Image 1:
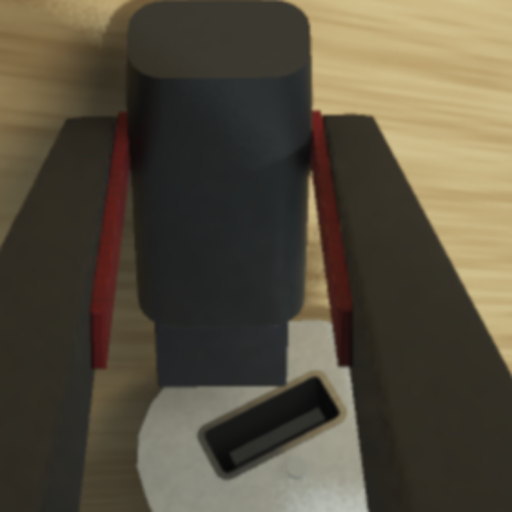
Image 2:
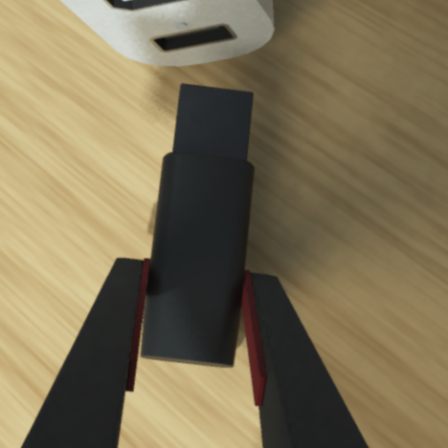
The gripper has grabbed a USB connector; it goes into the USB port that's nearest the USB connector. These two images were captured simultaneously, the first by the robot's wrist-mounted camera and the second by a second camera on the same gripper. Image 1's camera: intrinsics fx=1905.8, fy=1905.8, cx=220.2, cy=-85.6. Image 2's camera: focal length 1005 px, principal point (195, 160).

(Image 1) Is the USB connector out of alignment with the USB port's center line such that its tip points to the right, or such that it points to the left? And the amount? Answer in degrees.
Left, 8.1 degrees
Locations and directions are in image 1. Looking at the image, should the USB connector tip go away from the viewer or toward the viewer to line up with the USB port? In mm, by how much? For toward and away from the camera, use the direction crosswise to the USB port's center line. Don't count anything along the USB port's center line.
Toward, 1.8 mm
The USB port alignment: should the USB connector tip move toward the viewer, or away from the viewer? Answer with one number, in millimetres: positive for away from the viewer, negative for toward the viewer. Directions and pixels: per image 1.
-1.8
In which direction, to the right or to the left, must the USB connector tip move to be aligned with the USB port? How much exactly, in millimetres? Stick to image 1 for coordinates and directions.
Right, 3.3 mm
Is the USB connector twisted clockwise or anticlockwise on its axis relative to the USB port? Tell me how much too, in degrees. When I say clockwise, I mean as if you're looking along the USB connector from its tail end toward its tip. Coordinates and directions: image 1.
Clockwise, 25.0 degrees
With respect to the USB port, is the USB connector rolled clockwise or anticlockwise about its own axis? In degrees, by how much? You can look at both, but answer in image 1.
Clockwise, 25.0 degrees
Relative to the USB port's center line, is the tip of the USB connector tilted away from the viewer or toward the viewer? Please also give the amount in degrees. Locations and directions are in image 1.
Toward, 2.7 degrees
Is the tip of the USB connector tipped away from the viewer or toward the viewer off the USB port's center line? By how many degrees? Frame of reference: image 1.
Toward, 2.7 degrees
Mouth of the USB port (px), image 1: (272, 424)
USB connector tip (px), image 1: (222, 367)
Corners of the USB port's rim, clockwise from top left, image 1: (201, 432), (317, 373), (342, 415), (224, 476)
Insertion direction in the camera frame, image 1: [0.13, 0.69, 0.72]
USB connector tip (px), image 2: (216, 91)
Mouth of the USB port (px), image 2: (193, 38)
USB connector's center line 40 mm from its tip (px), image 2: (189, 335)
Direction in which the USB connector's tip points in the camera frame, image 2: [0.11, -0.96, 0.26]
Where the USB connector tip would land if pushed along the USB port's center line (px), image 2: (214, 41)
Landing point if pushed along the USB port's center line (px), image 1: (234, 416)
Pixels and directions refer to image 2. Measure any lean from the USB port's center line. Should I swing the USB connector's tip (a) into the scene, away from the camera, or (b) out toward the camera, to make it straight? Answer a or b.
a
